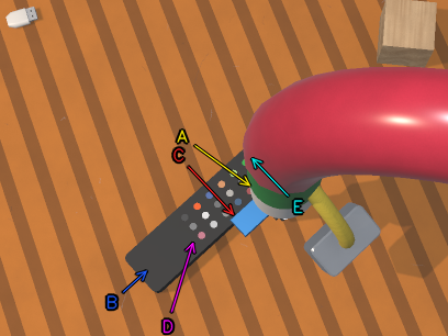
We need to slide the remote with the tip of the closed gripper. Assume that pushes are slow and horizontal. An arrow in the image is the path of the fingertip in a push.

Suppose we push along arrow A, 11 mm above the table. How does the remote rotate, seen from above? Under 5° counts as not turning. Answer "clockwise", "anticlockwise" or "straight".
clockwise
